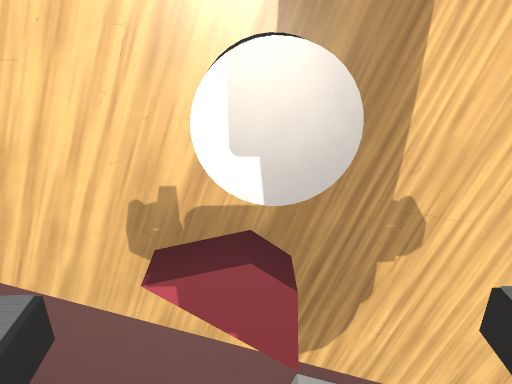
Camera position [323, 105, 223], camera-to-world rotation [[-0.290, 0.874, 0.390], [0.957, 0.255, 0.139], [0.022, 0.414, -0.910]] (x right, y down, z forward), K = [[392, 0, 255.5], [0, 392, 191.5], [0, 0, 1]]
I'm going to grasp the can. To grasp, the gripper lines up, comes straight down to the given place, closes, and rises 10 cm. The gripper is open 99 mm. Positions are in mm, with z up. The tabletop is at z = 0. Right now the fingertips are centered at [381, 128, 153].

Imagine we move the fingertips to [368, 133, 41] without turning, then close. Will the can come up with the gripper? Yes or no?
No

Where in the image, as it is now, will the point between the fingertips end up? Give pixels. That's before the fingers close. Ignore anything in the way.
[276, 131]

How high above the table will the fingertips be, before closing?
41 mm

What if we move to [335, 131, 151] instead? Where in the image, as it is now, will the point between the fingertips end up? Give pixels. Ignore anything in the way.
[357, 121]

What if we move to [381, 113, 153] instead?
[207, 299]
